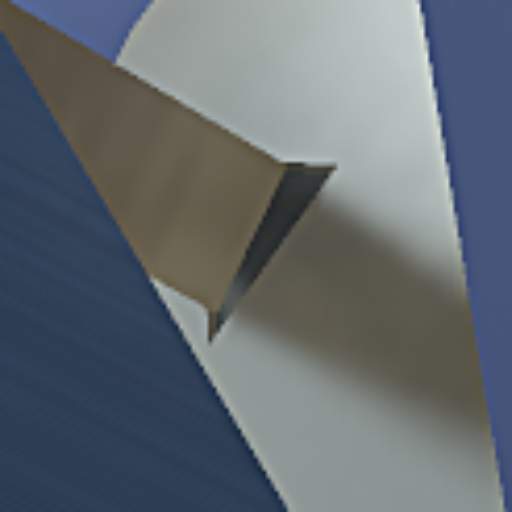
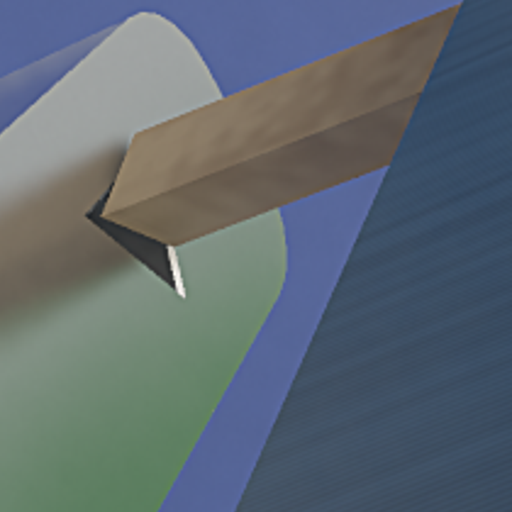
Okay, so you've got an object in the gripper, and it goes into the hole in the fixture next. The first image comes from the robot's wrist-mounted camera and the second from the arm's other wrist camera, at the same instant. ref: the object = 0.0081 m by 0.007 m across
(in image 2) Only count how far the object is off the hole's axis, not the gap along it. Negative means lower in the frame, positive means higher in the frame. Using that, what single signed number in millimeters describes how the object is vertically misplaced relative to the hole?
+1 mm
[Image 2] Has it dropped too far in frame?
No
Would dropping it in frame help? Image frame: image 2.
Yes
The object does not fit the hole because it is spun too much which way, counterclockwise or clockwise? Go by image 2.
counterclockwise
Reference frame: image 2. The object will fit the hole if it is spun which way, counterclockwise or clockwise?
clockwise
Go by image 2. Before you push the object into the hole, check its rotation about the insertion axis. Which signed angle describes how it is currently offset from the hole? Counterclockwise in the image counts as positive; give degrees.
+16.2°
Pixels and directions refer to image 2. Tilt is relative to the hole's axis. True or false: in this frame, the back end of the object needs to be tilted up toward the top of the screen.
True
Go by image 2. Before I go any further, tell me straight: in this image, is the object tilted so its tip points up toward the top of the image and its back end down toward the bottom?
Yes
